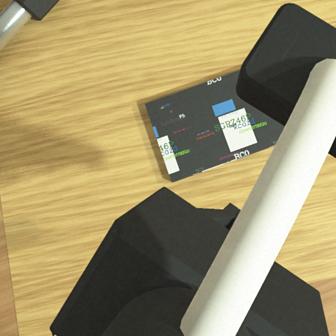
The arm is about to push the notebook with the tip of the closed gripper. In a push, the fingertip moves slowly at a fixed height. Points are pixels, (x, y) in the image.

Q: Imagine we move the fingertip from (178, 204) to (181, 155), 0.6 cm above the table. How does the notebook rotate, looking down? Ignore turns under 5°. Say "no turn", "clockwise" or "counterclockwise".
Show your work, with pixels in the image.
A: In the image, it goes mostly up.
The center of mass is at (219, 121).
The push's line passes left of the center of mass.
Pushing up, left of the center of mass, turns it clockwise.
Answer: clockwise
